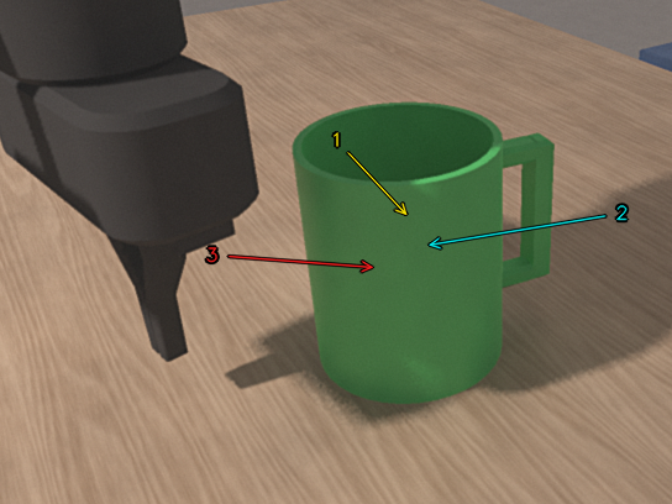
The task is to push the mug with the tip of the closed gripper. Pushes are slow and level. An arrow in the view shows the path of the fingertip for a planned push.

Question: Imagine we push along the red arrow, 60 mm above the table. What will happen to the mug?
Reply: It slides, and turns counterclockwise by about 25° (seen from above).

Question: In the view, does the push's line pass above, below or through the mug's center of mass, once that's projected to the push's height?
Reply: Below it

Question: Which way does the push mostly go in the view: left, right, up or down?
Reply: right

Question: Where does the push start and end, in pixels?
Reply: From (228, 256) to (371, 267)
